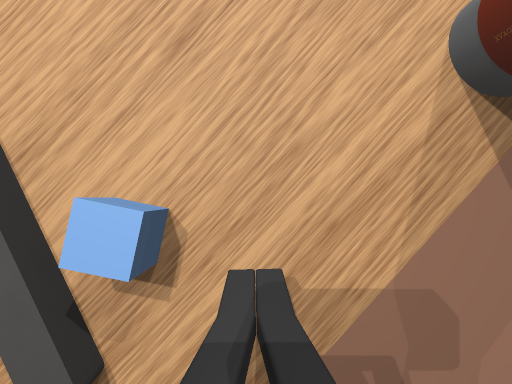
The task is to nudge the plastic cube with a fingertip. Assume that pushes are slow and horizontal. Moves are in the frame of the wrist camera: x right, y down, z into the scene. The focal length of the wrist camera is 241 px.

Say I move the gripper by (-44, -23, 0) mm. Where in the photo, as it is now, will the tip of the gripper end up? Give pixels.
(141, 219)

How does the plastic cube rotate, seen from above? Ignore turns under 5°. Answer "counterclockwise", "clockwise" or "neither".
counterclockwise
